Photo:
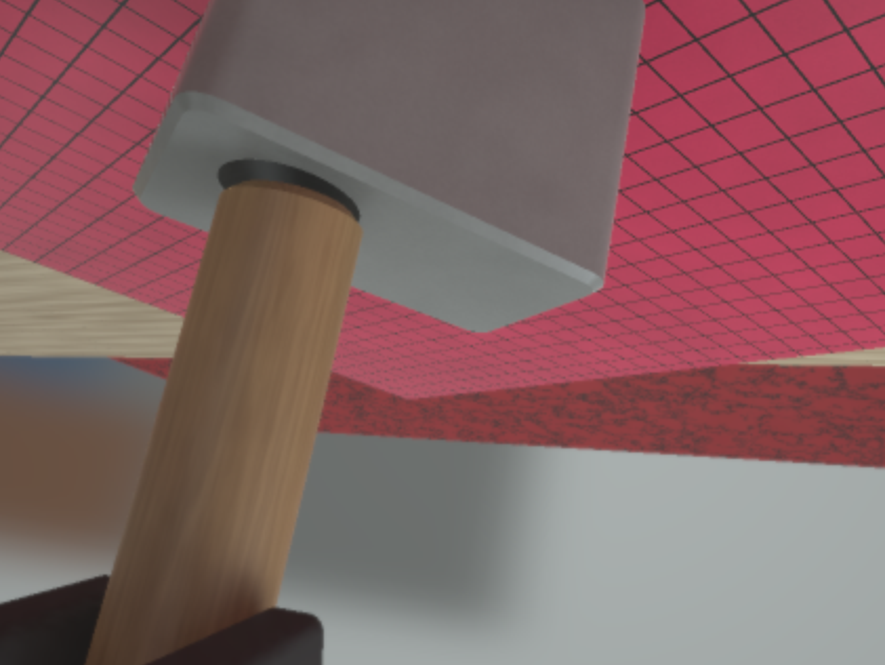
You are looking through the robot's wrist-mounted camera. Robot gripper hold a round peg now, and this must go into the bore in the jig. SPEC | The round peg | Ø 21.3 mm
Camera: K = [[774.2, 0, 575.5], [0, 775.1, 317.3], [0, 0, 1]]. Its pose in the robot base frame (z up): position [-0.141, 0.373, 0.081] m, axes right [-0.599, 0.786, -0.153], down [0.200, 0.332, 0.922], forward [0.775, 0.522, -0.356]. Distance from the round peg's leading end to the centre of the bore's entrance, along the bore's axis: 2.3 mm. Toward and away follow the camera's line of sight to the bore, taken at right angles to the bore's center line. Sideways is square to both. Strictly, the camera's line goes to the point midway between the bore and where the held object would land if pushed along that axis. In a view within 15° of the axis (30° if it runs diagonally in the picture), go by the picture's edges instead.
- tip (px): [296, 204]
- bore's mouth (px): [290, 198]
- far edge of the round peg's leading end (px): [290, 220]
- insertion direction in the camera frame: [0.15, -0.92, 0.36]
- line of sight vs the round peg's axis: 72°
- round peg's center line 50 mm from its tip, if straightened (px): [189, 534]
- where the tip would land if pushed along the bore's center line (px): [300, 192]
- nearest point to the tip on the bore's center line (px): [286, 210]

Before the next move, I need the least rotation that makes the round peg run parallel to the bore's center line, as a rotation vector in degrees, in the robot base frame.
[4, -5, 0]

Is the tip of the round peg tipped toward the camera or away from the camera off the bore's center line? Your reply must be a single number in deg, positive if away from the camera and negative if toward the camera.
-6

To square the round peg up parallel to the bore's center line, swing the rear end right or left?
left

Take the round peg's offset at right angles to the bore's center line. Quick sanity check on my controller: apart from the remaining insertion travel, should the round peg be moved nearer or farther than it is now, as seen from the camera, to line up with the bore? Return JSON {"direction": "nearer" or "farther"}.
{"direction": "farther"}

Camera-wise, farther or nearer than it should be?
Nearer

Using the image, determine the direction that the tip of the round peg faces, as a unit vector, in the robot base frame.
[-0.09, -0.07, -0.99]
